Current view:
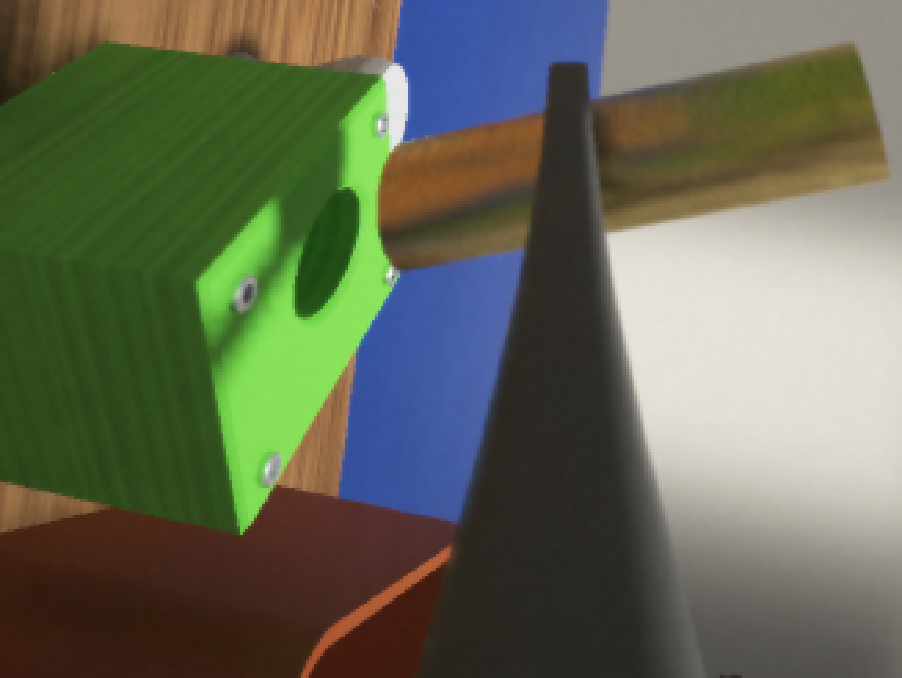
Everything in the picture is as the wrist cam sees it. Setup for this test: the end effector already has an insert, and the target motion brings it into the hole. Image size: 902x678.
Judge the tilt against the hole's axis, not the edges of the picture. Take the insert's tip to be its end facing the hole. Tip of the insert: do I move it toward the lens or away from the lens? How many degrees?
Toward the lens, 8.4°

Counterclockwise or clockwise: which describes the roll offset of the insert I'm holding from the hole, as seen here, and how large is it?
Counterclockwise, 4.0°.

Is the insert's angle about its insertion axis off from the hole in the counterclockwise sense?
Yes.

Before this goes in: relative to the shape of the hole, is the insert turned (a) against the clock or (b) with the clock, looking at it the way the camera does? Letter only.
a

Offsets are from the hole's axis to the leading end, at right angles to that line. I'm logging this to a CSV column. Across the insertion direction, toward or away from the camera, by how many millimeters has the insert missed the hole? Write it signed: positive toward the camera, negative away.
10.5

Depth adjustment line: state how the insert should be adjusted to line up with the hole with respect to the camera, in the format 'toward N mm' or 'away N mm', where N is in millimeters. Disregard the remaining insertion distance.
away 10.5 mm

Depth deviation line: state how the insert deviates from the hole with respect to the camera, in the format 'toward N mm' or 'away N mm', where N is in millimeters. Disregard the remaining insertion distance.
toward 10.5 mm

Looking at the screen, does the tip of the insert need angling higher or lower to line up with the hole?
Higher

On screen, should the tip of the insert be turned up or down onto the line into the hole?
up

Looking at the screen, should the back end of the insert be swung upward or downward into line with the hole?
downward

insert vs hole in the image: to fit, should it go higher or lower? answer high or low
low

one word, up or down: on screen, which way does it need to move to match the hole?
down

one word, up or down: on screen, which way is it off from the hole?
up
